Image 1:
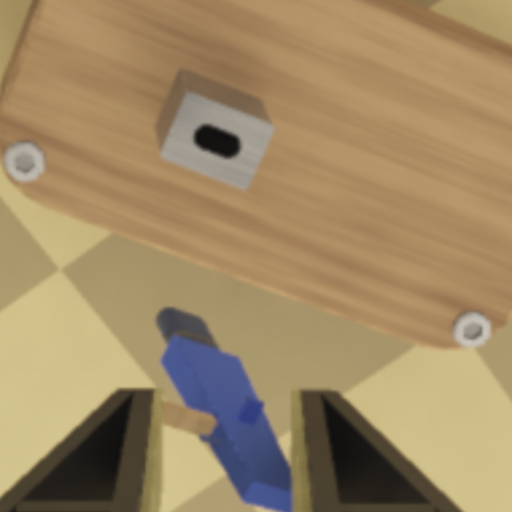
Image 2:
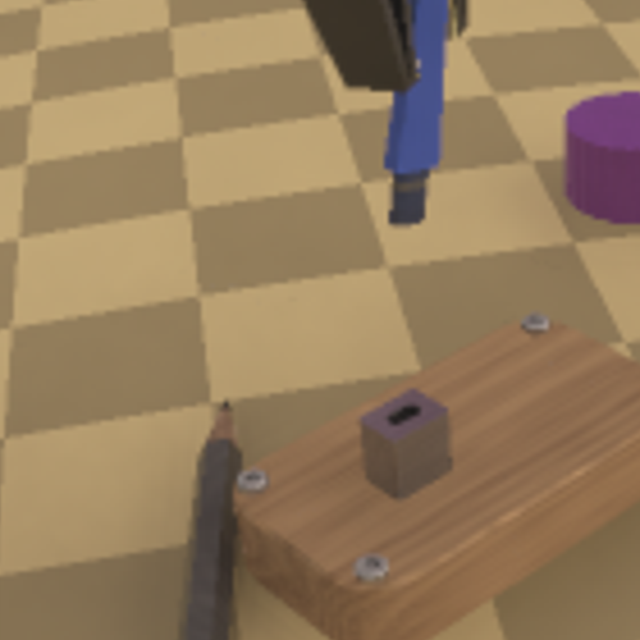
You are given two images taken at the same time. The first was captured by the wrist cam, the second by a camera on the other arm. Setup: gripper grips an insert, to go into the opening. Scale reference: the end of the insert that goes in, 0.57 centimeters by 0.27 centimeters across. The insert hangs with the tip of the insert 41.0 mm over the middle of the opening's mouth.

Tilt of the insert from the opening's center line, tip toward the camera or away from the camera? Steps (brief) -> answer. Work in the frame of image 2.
If it were straight, the insert would be seen about 61° from end-on
It's seen about 68° from end-on
Its tail end leans 68 - 61 = 7° away from the camera, so its tip points toward the camera
=> Toward

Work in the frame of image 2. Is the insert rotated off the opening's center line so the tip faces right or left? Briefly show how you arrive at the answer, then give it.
Tip at (406, 221)
30 mm back along its center line: (425, 18)
If it were straight, that would be at (390, 25)
The difference has a component of 36.0 px right
At about 7.59 px/mm, that's 36.0 / 7.59 = 4.7 mm
Its tail end leans asin(4.7 / 30) = 9° that way, so its tip points left
=> Left

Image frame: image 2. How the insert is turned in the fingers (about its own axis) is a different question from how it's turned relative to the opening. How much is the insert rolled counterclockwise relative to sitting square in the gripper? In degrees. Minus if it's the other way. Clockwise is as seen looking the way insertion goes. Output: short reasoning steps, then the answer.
Across its tip, its midline runs from (390, 225) to (421, 218)
Square in the fingers, that would run from (398, 227) to (414, 215)
So it's rolled about 27° clockwise
=> -27

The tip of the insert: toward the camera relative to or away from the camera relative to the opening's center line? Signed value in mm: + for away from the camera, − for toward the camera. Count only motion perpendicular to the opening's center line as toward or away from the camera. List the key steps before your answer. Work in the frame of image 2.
Image 2: tip at (406, 221), opening at (403, 414)
Image 1: tip at (180, 322), opening at (217, 141)
Let g be the gap along the axis, d the offset away from image 2's camera, and s the offset to the right in image 2
s ≈ 2.7 mm
In image 2 it looks 27.3 mm out along the axis: 0.81 g + 0.59 d = 27.3
In image 1 it looks -9.5 mm across the axis (right is positive): 0.98 d + 0.18 s = -9.5
Solving: g = 41.1 mm, d = -10.2 mm
=> -10.2

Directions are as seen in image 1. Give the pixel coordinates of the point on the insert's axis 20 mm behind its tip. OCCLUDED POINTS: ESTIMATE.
(230, 418)

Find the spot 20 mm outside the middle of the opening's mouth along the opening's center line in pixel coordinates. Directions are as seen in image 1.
(233, 190)

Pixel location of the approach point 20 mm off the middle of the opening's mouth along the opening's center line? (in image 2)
(394, 310)

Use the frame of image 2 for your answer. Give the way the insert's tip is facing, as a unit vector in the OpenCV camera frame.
[-0.07, 0.79, 0.61]

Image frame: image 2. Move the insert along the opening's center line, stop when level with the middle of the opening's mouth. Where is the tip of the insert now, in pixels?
(424, 451)

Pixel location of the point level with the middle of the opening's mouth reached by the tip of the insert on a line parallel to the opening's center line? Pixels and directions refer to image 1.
(156, 198)
